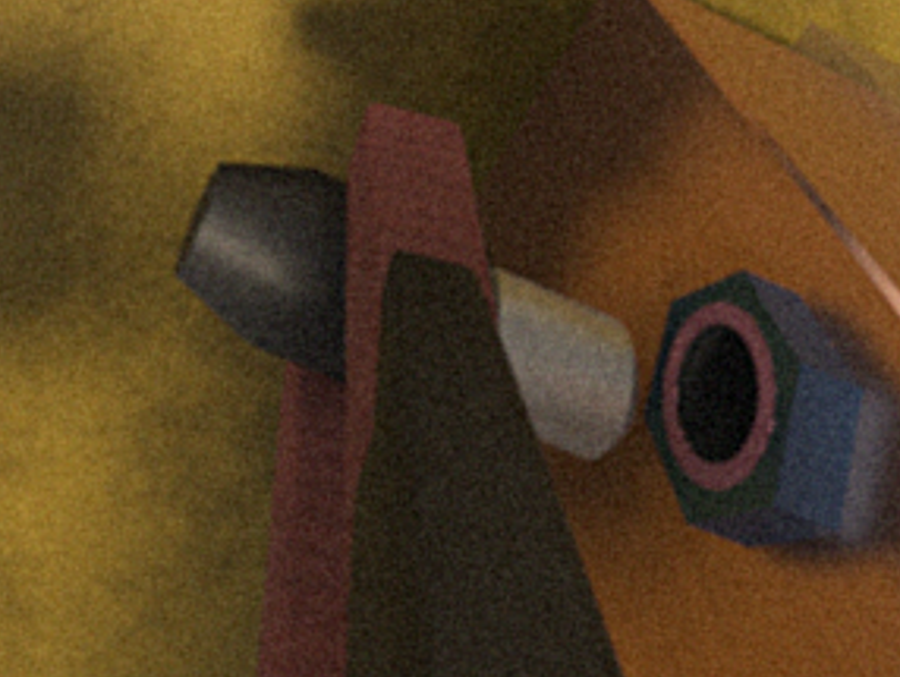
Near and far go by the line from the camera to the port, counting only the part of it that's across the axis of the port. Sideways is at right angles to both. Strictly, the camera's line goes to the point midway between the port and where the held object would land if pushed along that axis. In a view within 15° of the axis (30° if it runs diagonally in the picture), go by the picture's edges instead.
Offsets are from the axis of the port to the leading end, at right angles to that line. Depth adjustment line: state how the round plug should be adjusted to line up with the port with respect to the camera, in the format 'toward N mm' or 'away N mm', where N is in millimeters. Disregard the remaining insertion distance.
away 0.8 mm
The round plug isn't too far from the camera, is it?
No, it isn't.
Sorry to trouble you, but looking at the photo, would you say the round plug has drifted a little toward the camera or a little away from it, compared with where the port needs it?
toward
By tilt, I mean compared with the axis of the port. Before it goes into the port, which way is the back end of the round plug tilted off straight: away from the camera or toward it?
The back end is tilted 5° away from the camera.
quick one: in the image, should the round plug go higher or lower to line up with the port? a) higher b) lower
a
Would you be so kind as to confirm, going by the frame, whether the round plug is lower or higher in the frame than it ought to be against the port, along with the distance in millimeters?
Lower, 2.8 mm
